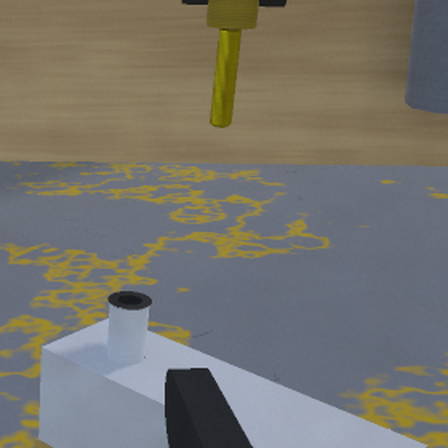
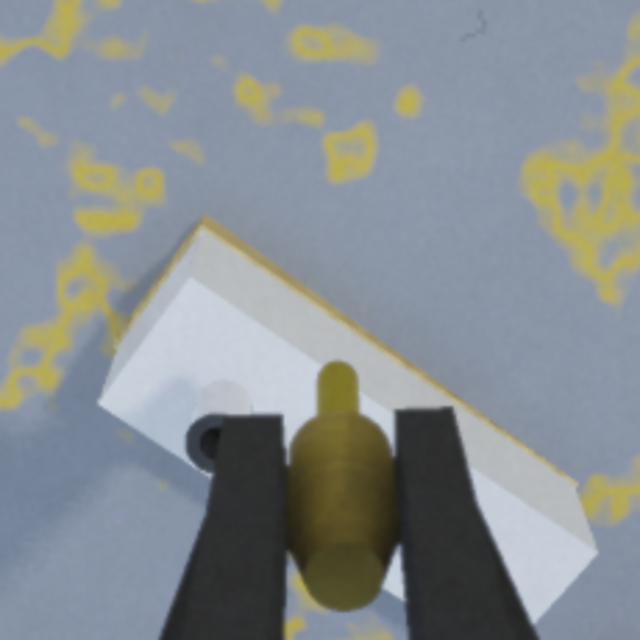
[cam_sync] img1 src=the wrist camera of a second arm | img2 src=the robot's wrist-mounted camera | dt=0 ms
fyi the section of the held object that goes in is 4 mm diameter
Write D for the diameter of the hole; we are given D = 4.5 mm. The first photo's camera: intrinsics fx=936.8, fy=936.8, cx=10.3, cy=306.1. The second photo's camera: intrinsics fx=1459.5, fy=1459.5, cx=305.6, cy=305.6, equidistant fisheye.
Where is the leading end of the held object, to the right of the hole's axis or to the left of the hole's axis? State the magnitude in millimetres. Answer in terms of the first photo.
13.5 mm right
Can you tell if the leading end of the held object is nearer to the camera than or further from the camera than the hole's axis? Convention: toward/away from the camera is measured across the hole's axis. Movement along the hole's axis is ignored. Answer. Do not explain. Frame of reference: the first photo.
further
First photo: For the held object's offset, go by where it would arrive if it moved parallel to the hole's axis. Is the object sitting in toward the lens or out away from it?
out
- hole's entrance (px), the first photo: x=129, y=300
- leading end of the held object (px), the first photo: x=220, y=125
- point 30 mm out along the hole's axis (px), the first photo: x=141, y=137
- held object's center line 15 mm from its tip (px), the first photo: x=229, y=43
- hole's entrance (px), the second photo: x=218, y=444
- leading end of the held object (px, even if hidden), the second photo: x=337, y=377
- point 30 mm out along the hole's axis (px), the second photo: x=200, y=568
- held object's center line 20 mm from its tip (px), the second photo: x=340, y=468
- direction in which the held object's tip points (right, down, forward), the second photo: [0.01, -0.33, 0.94]
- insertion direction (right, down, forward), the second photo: [0.01, -0.33, 0.94]
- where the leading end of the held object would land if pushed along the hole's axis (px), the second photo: x=333, y=284
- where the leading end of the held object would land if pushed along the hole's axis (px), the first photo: x=205, y=266
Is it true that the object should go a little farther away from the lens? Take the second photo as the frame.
Yes
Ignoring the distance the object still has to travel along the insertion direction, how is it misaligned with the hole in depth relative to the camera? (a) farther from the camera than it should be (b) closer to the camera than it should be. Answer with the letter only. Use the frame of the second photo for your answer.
b
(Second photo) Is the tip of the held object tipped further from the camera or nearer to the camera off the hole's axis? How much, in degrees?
0°
